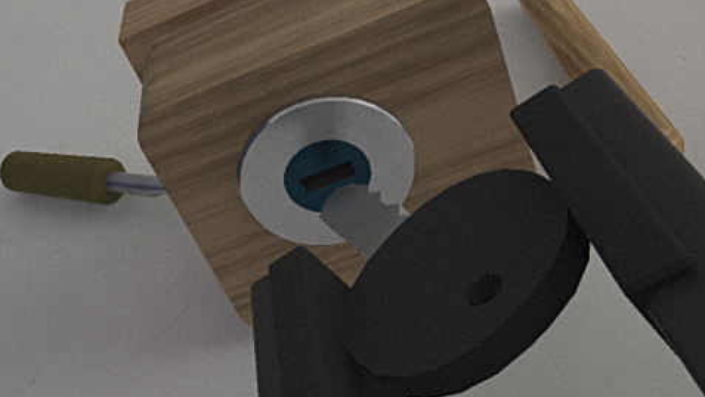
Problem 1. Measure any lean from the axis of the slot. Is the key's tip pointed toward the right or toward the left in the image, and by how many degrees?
Toward the left, 14°
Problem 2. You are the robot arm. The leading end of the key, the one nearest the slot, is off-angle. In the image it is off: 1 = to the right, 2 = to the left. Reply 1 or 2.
2
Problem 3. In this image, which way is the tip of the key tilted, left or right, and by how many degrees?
Left, 14 degrees
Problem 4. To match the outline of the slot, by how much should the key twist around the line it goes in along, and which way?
Clockwise, 18°.
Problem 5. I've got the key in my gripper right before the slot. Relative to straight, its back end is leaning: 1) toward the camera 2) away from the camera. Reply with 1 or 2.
1
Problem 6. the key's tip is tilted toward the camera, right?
no
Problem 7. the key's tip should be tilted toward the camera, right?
yes
